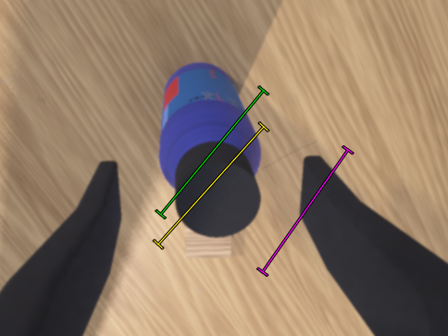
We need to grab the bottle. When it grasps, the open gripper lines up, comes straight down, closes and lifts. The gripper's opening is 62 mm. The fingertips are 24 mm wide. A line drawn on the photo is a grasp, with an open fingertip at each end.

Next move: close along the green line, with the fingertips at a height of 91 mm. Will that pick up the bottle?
Yes.
